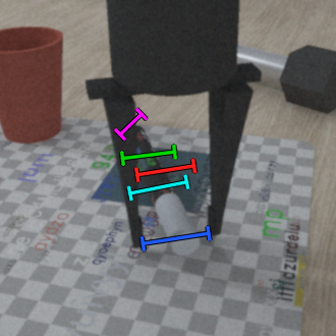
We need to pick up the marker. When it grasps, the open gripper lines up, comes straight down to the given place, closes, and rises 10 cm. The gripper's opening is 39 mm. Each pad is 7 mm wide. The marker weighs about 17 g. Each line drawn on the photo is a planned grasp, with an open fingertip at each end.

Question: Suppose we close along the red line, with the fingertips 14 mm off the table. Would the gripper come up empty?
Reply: Yes.
